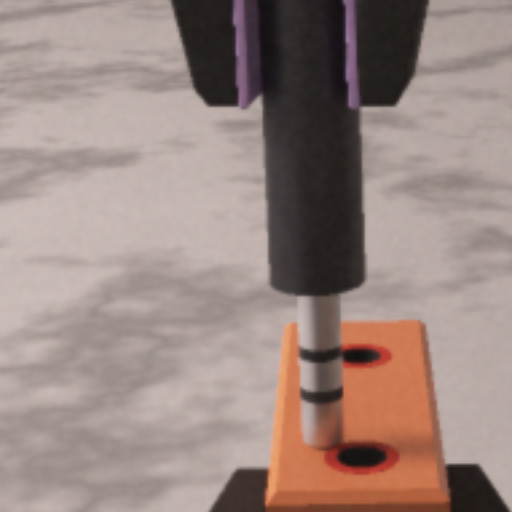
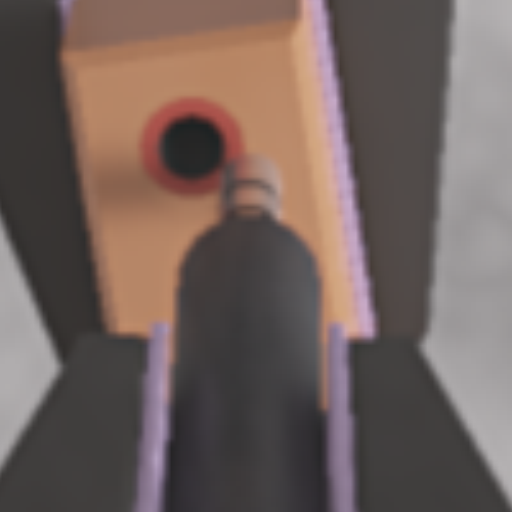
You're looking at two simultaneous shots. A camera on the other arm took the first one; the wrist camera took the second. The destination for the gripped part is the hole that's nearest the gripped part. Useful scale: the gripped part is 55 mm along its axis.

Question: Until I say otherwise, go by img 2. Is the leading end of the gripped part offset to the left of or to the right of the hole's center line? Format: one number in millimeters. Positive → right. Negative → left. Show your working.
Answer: Tip at (250, 178), hole at (192, 147)
Gap along the axis ≈ 0.2 mm
Pushed straight in, it lands at (250, 176)
Its miss has a component of 60.5 px right
Scale that way ≈ 17.22 px/mm
Offset = 60.5 / 17.22 = 3.5 mm
Final answer: 3.5
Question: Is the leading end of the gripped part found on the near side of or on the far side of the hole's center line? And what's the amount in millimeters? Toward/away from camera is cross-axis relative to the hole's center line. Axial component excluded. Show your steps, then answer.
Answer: Img 2: tip at (250, 178), hole at (192, 147)
Img 1: tip at (323, 443), hole at (361, 457)
Let g be the gap along the axis, d the offset away from img 2's camera, and s the offset to the right in img 2
s ≈ 3.5 mm
In img 2 it looks 1.4 mm out along the axis: 0.38 g + 0.92 d - 0.02 s = 1.4
In img 1 it looks 1.1 mm out along the axis: 0.91 g + 0.41 d + 0.09 s = 1.1
Solving: g = 0.2 mm, d = 1.5 mm
Final answer: far side, 1.5 mm
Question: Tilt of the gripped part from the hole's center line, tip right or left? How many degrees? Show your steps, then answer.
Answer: Tip at (250, 178)
30 mm back along its center line: (246, 427)
If it were straight, that would be at (235, 428)
The difference has a component of 11.0 px right
At about 20.61 px/mm, that's 11.0 / 20.61 = 0.5 mm
Its rear end leans asin(0.5 / 30) = 1° that way, so its tip points left
Final answer: left, 1°
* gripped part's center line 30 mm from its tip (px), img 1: (310, 86)
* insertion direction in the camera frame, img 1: [0.01, 0.99, 0.13]
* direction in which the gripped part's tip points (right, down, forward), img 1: [0.03, 0.99, 0.13]
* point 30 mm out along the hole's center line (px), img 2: (165, 391)
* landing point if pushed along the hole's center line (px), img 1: (324, 445)
